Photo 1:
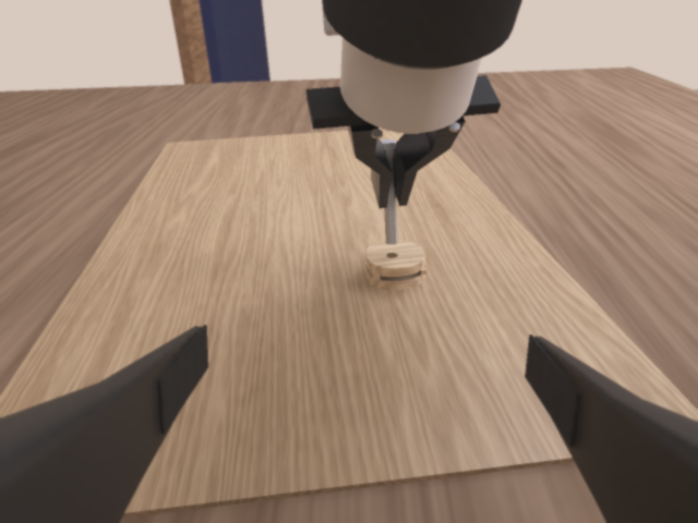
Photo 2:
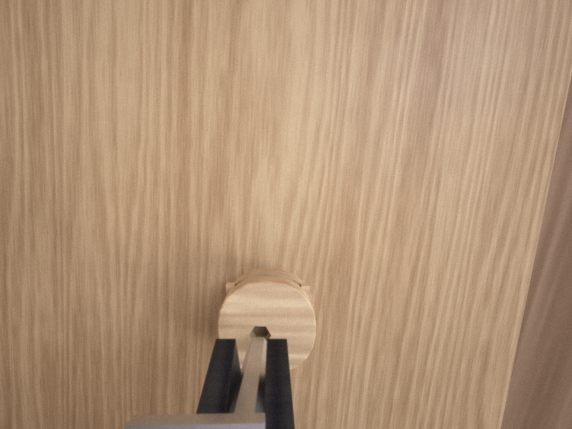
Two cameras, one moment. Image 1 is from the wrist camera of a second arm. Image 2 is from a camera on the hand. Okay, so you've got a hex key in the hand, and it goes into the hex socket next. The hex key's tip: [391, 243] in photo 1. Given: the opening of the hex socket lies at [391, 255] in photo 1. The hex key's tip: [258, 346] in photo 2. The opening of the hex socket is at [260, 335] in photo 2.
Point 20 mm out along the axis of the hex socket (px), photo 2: [254, 371]

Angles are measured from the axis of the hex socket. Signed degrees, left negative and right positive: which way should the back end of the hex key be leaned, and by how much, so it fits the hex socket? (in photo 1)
+2°

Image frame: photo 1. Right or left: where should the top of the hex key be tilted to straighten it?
right
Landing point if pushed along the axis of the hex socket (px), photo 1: [391, 255]

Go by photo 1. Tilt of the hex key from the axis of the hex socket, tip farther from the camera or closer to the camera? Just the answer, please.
Closer

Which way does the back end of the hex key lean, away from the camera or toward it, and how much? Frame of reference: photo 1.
Away from the camera, 15 degrees.
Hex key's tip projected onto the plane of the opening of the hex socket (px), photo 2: [260, 335]
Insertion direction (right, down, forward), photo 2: [0.00, -0.16, 0.99]
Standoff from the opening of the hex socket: 7 mm
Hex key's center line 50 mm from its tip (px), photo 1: [387, 151]
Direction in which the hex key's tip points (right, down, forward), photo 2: [-0.03, 0.10, 0.99]
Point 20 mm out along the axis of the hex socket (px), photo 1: [391, 222]
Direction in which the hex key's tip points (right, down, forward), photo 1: [0.06, 0.97, 0.23]
